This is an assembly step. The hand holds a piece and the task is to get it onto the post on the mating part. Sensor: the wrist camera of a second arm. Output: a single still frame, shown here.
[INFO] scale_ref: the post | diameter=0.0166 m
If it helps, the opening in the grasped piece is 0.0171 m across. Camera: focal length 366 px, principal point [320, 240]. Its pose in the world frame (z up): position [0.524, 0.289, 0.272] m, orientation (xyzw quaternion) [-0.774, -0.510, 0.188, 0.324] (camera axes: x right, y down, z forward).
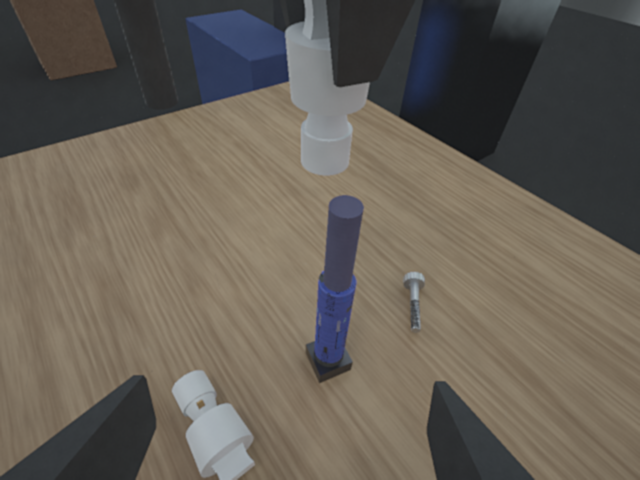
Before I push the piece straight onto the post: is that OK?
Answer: No. Move the piece 12 mm right and 20 mm closer to the camera. Then guide it straight on.

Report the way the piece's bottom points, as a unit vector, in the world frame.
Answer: [0.00, 0.00, -1.00]

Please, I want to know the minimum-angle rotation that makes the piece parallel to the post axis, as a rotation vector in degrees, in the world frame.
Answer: [0, 0, 0]

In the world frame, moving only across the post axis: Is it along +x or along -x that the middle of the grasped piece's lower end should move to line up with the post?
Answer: +x

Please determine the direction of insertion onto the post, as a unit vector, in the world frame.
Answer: [0.00, 0.00, -1.00]

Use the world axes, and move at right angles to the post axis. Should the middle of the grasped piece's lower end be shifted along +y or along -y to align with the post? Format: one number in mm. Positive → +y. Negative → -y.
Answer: +1

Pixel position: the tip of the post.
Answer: [346, 206]

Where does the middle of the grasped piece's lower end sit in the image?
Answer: [324, 161]

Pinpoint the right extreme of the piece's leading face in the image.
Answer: [348, 163]

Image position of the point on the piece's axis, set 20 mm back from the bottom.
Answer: [327, 124]

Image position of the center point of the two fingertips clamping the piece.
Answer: [332, 66]

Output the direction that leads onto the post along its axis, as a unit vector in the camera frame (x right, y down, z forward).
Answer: [-0.04, 0.69, 0.72]

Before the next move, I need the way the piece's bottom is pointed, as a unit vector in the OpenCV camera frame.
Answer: [-0.04, 0.69, 0.72]

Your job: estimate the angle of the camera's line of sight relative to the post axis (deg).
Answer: 50

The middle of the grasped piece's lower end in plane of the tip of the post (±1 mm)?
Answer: no

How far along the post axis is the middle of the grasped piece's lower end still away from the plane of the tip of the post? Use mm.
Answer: 10 mm

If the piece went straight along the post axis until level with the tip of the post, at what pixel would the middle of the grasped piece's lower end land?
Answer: [324, 178]
